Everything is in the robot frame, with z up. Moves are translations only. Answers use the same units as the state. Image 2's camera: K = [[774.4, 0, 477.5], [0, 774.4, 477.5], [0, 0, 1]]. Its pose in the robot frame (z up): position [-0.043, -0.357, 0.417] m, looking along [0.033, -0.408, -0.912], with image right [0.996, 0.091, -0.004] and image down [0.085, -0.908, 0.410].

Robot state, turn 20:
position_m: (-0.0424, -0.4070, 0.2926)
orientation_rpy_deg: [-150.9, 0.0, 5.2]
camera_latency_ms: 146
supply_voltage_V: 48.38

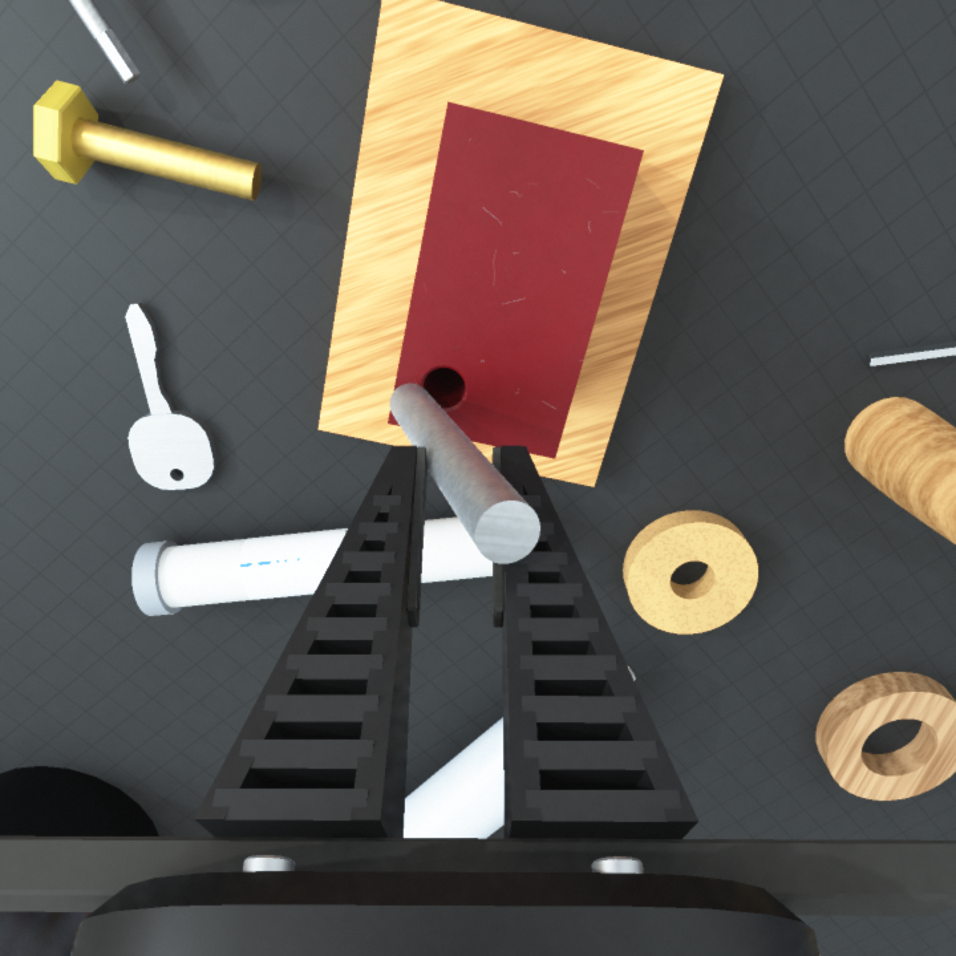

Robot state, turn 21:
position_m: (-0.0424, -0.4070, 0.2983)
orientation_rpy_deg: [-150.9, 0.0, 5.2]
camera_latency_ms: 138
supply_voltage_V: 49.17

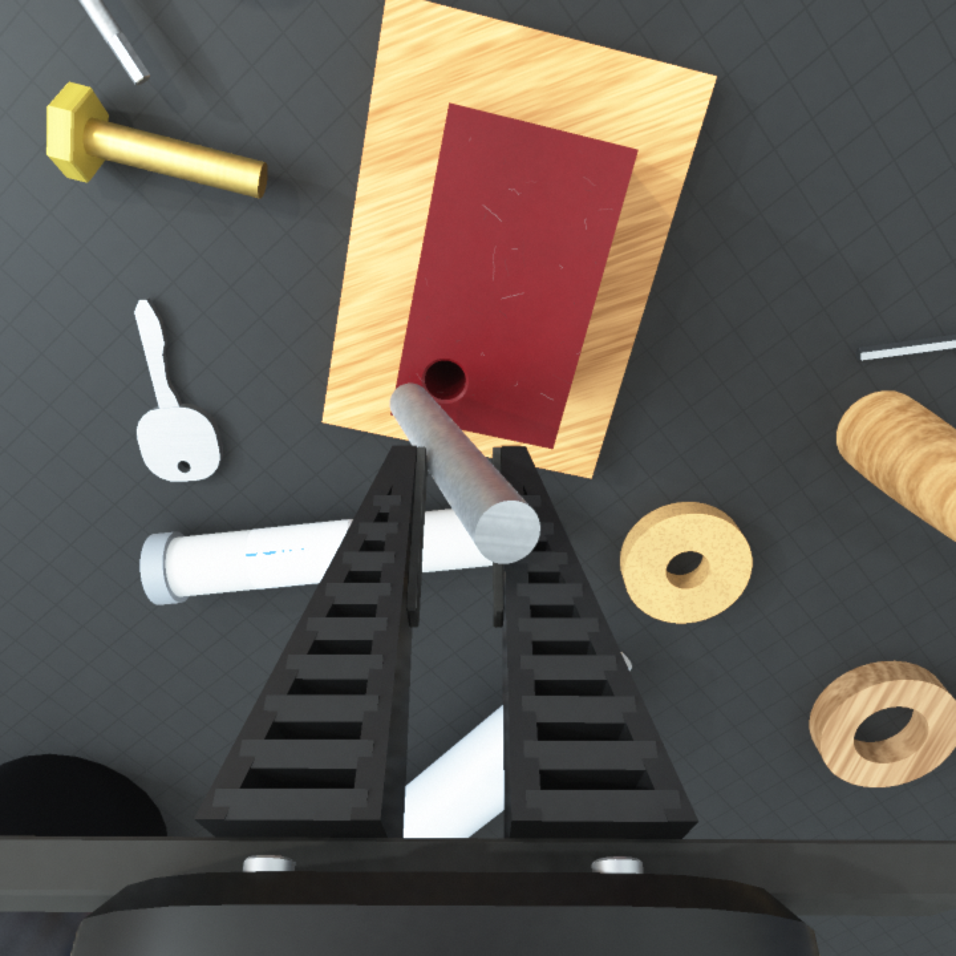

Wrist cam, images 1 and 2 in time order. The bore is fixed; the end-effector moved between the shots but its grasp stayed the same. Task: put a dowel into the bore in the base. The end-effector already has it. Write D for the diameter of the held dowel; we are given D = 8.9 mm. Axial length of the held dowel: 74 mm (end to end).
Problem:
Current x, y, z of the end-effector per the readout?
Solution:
(-0.0424, -0.4070, 0.2983)
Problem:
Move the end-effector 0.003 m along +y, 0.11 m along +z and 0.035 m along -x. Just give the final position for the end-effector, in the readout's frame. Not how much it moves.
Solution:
(-0.0774, -0.4040, 0.4083)
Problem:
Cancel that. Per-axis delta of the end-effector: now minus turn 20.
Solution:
(0.0000, 0.0000, 0.0057)
